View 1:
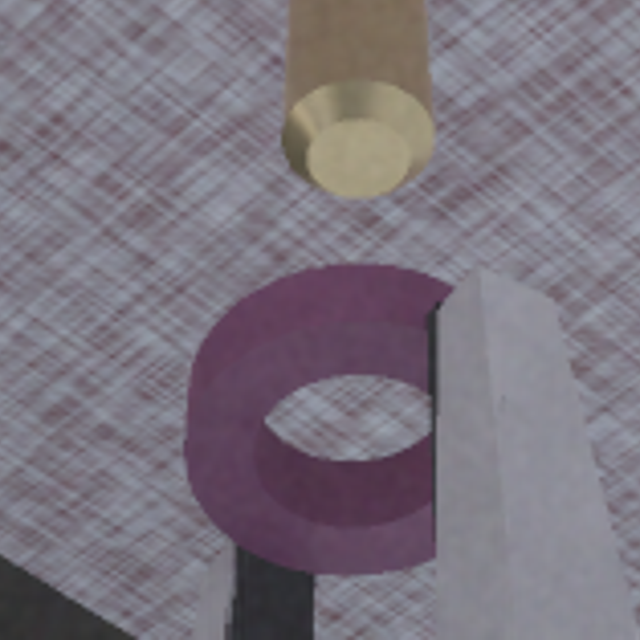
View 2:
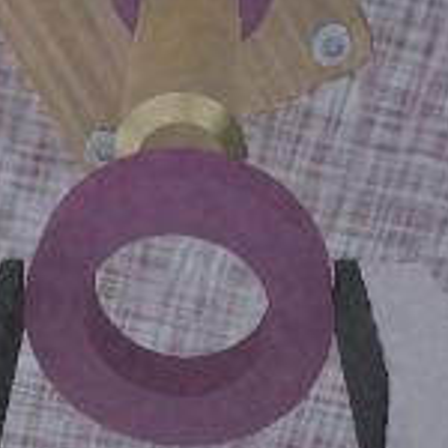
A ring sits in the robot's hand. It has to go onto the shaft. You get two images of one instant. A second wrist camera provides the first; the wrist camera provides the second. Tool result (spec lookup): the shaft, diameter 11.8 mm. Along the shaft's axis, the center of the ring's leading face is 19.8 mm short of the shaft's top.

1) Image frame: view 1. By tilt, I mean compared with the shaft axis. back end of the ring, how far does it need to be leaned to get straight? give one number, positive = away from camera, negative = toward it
+3°
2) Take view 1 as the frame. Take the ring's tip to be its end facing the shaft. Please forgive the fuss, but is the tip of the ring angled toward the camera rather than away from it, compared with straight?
No
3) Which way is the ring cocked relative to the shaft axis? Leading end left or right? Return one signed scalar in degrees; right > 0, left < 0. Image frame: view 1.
-2
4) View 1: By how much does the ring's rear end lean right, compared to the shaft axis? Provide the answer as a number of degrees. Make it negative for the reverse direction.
+2
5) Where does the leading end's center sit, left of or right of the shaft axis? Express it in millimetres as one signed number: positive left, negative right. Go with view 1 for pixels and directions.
+0.4
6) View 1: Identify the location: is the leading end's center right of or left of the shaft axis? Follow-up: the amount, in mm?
Left, 0.4 mm
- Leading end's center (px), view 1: [353, 388]
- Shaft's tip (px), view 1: [358, 159]
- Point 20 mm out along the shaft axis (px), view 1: [360, 385]
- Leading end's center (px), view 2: [182, 280]
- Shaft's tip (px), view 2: [180, 163]
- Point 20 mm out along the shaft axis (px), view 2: [173, 281]
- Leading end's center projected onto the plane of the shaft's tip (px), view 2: [188, 163]
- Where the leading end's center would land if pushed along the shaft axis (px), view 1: [352, 164]
